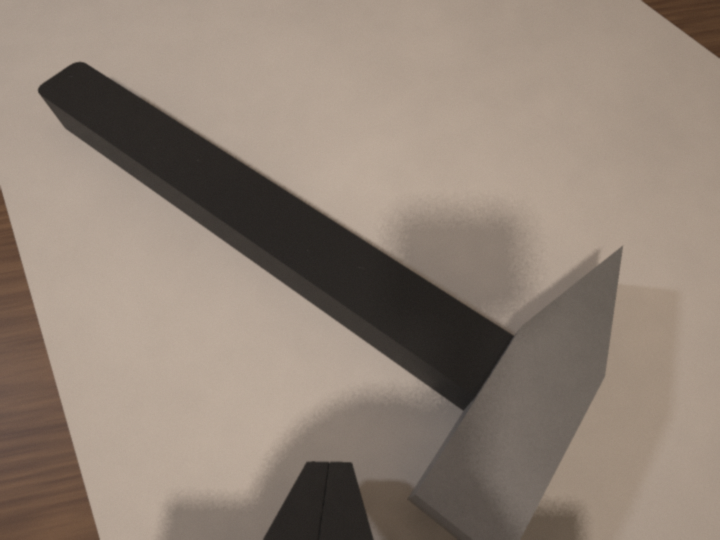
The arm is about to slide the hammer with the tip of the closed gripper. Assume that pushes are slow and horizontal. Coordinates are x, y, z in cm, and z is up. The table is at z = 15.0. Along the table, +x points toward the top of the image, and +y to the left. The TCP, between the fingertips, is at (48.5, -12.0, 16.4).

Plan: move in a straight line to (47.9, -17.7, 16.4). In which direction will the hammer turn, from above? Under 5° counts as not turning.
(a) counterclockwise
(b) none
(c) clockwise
a
